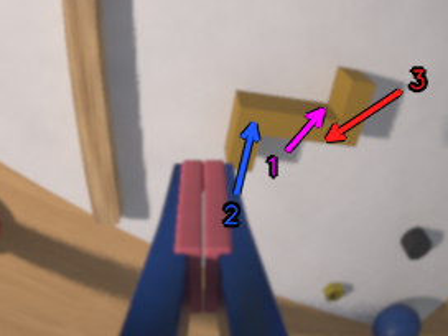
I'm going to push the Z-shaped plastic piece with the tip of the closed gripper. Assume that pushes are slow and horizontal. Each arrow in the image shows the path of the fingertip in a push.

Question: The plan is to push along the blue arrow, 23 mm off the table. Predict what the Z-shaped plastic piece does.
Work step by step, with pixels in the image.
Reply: The push goes from (236, 192) to (253, 125).
In the image, it goes mostly up.
The center of mass is at (296, 118). Projected to the push's height, it's at (299, 124).
The push's line passes left of the center of mass.
Pushing up, left of the center of mass, turns it clockwise.
Answer: It slides, and turns clockwise by about 30° (seen from above).
